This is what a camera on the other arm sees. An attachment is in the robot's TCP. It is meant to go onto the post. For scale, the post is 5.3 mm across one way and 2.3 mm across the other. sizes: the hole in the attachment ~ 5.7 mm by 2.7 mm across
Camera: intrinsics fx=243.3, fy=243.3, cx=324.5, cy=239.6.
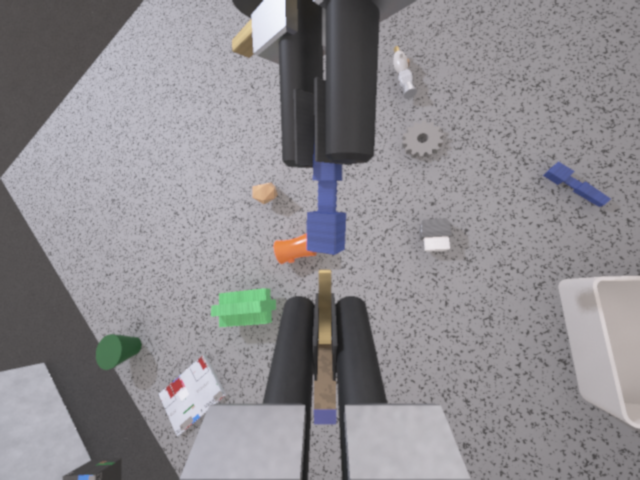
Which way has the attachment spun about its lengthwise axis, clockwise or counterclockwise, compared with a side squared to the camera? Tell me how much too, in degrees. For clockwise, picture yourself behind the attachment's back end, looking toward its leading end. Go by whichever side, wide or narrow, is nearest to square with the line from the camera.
clockwise, 27°

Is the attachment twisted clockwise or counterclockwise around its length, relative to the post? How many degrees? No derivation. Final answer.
clockwise, 28°

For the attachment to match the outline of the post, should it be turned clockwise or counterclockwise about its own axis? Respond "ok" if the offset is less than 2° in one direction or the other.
counterclockwise

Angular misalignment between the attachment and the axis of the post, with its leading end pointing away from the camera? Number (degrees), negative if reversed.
0

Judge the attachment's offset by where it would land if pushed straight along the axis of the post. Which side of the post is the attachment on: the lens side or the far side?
the far side

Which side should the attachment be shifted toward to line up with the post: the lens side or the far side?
the lens side

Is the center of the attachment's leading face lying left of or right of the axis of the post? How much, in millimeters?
right, 0.4 mm

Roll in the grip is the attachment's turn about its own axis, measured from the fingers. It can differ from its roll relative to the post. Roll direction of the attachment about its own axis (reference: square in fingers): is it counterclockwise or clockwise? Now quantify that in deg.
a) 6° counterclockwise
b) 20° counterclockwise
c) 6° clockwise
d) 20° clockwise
b

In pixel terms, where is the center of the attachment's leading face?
(326, 250)

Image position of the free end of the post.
(325, 270)

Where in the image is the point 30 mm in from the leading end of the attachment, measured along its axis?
(327, 176)

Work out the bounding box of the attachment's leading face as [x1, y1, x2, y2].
[305, 245, 345, 255]

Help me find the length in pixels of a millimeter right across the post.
2.4

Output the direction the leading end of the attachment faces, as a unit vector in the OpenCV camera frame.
[-0.02, 0.98, 0.20]

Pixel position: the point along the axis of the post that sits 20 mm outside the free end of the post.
(325, 221)

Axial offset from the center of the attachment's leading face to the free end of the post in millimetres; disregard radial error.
7.3 mm

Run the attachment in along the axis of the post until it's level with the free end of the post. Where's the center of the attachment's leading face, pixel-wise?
(325, 266)

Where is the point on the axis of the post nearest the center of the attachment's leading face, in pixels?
(325, 252)
